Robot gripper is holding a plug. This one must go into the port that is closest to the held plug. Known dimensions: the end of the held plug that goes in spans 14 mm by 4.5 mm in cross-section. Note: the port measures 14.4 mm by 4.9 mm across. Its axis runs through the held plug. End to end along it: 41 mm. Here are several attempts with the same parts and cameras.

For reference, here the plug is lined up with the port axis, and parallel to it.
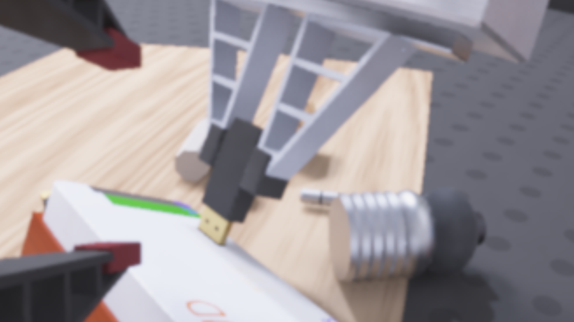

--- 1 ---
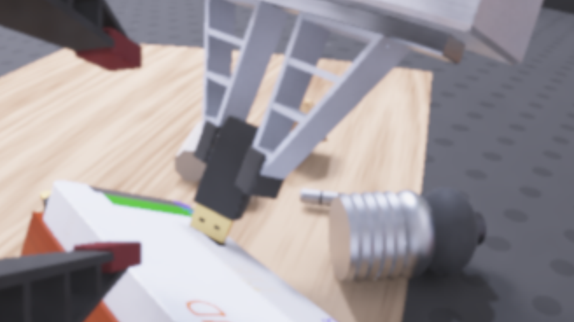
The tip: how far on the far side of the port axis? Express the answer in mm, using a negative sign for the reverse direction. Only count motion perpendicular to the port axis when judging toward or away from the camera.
1
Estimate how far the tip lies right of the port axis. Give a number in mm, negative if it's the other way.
-2
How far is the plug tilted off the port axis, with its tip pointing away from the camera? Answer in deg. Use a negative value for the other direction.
0

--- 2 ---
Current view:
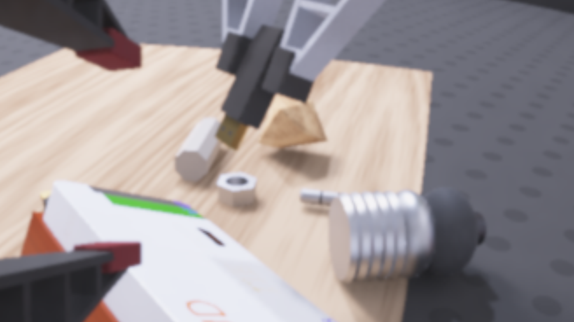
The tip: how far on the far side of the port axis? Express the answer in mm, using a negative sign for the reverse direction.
-5
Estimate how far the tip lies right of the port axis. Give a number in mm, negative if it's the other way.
-7
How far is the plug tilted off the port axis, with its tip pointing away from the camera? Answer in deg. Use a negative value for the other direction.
-2

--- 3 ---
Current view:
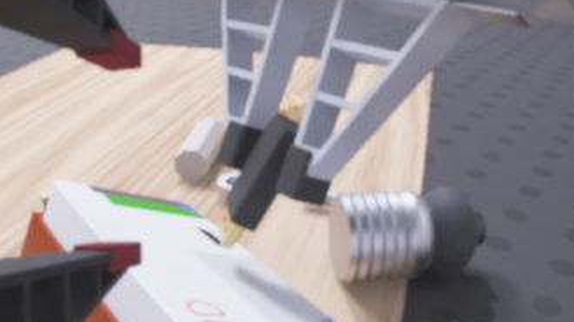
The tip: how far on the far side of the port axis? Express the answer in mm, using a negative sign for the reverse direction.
-21
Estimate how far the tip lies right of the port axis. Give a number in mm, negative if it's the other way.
4
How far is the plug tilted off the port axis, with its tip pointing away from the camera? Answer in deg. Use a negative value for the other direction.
9
